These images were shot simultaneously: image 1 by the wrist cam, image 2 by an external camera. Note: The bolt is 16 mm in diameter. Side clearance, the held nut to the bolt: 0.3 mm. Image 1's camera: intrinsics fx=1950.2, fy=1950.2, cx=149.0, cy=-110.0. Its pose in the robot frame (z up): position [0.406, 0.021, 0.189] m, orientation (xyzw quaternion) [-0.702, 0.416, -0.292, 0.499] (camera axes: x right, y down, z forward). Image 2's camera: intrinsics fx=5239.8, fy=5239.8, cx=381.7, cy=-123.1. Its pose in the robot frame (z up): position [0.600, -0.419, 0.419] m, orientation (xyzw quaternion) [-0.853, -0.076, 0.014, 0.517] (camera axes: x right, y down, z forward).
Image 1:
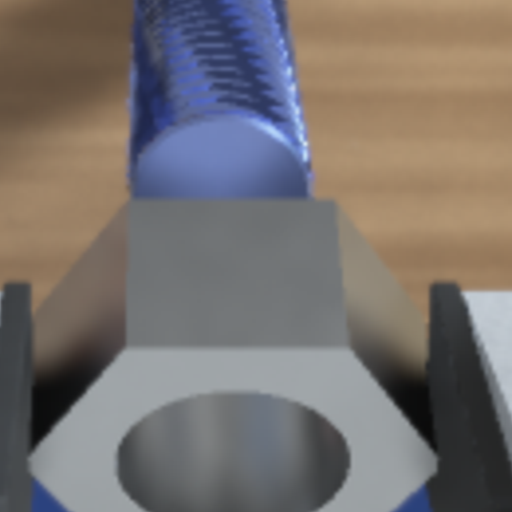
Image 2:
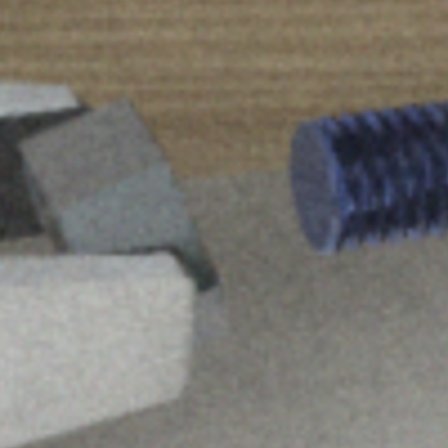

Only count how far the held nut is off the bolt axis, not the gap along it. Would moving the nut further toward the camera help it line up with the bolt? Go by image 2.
Yes

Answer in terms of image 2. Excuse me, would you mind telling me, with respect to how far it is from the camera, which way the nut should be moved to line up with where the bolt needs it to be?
Nearer the camera

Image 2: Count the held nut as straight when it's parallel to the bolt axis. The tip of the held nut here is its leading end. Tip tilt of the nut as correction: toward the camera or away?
As correction, the tip should be tilted 11° away from the camera.

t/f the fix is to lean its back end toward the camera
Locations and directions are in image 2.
true

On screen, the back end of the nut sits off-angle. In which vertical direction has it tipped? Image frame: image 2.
Down

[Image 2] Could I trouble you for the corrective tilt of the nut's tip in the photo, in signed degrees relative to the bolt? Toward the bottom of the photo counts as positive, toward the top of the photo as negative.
+16°

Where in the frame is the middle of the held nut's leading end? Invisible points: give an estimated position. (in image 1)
(227, 312)

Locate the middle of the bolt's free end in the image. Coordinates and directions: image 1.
(221, 199)

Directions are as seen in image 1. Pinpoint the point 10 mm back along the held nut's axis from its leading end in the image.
(231, 422)

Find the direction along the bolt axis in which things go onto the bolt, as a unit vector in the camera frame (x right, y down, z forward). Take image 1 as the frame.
[0.00, -0.33, 0.94]

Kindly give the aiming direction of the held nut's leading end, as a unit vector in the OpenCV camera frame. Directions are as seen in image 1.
[0.00, -0.62, 0.79]

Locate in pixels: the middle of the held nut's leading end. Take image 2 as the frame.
(179, 214)

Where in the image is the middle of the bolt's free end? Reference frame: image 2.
(311, 187)

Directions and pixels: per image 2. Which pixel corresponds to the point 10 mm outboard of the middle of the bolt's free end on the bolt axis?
(227, 199)

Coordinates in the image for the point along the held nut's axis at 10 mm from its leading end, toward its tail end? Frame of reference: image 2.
(98, 251)

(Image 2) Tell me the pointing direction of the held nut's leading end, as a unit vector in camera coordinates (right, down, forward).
[0.90, -0.40, 0.16]

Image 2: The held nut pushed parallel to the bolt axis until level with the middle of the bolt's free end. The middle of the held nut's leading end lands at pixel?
(310, 195)

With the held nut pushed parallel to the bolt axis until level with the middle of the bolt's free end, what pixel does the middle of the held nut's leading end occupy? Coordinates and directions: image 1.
(221, 211)
